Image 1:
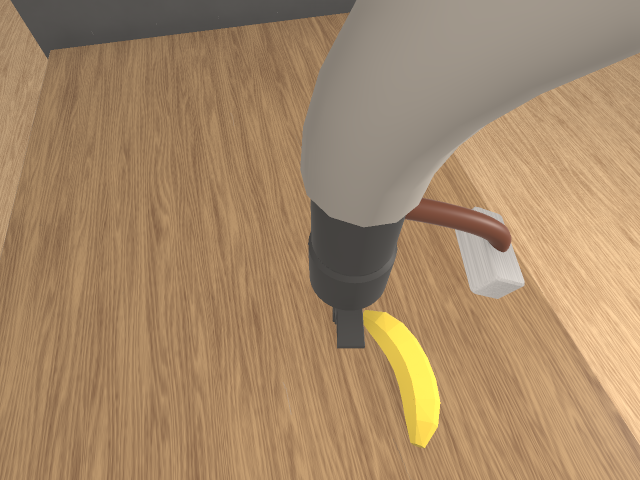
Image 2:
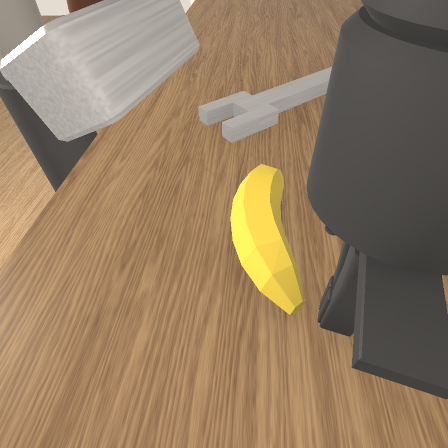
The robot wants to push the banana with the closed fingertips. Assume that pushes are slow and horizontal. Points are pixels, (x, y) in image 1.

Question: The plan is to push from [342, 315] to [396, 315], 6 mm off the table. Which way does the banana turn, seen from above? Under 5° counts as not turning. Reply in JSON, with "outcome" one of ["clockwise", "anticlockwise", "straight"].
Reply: {"outcome": "clockwise"}

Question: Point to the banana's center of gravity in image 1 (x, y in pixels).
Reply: [405, 365]
